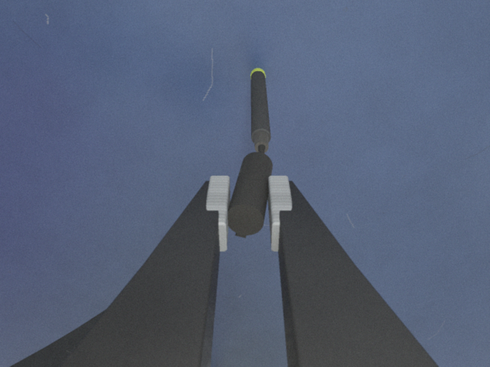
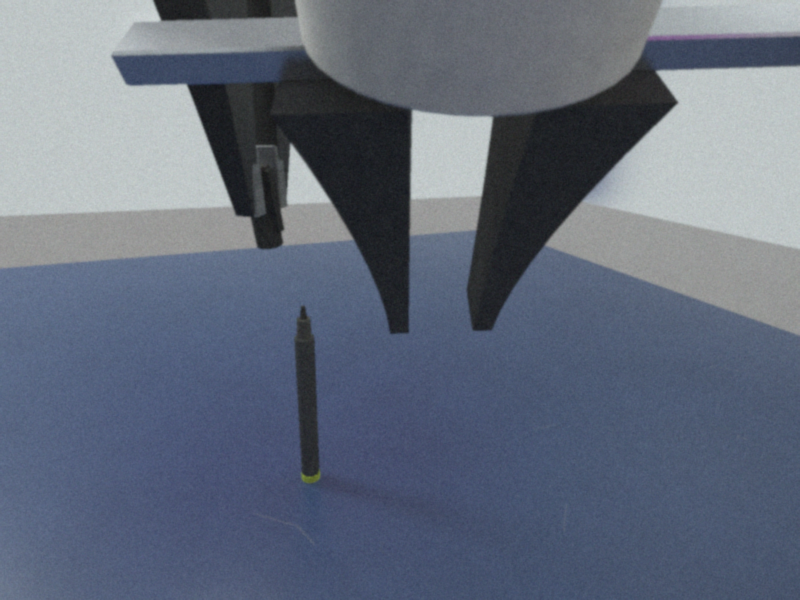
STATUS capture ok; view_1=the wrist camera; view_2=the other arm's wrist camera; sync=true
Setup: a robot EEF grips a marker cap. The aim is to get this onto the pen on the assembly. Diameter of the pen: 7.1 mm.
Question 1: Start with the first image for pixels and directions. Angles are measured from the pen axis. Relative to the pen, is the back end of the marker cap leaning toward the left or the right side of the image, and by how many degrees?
Toward the left side, 7 degrees
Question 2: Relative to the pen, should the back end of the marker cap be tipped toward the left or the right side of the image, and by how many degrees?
Toward the right side, 7 degrees
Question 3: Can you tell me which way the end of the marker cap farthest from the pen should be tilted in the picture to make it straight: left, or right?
Right
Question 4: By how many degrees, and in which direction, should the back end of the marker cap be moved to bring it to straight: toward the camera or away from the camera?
4°, away from the camera
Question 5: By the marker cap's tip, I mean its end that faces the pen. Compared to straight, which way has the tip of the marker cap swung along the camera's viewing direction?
Away from the camera
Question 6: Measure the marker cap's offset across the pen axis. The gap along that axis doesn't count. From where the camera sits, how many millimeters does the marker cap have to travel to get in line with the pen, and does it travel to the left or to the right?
2 mm, to the right
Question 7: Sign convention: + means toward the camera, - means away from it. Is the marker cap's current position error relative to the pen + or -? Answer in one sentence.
The error is +.
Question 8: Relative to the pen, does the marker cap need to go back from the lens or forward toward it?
Back from the lens, 13 mm.
